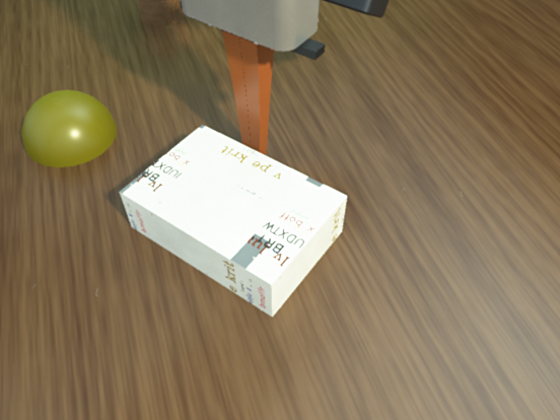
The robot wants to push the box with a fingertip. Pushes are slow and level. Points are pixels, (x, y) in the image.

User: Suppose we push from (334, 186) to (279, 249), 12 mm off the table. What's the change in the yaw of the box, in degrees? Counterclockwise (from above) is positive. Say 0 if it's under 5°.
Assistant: -31
